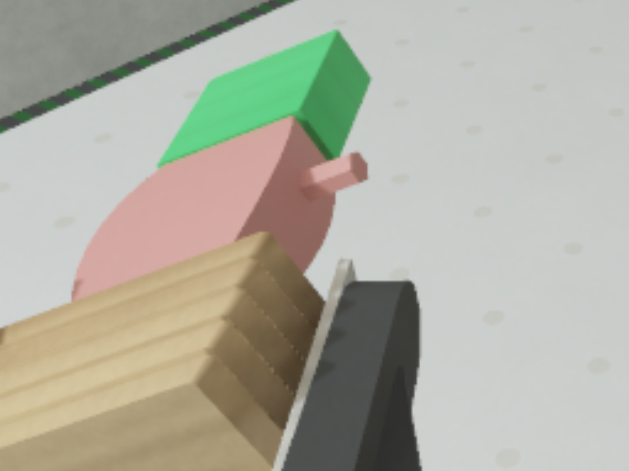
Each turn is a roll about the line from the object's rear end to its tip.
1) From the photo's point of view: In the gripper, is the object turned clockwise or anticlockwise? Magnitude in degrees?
22.8° anticlockwise

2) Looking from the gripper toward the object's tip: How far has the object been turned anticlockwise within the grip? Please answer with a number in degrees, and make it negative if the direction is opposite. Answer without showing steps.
22.8

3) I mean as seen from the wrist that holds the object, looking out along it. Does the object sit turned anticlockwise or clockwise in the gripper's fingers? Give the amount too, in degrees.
22.8° anticlockwise
